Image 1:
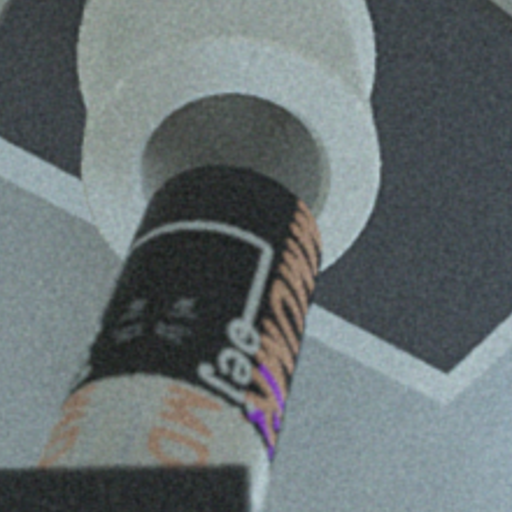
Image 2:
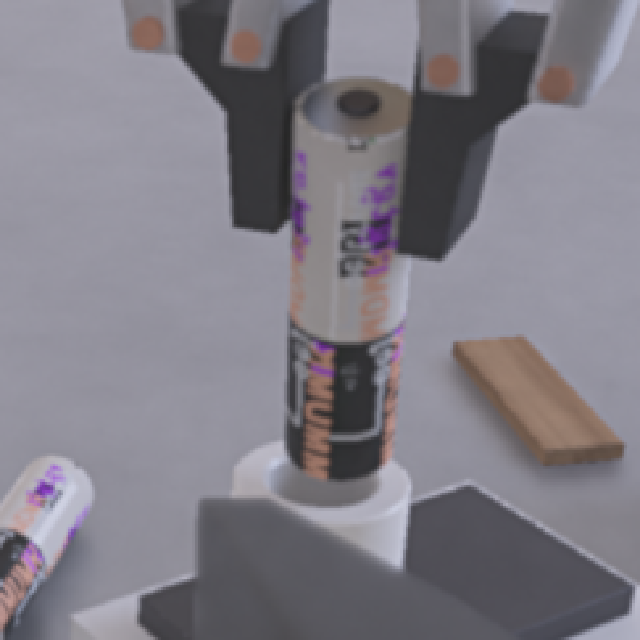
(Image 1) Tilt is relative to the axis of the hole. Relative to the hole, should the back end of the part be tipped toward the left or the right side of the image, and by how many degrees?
Toward the right side, 13 degrees

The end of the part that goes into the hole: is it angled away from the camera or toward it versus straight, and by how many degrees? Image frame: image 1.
Toward the camera, 2°

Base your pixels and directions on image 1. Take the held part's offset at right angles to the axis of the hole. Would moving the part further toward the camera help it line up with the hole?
Yes

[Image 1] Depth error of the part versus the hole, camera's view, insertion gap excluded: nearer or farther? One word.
farther
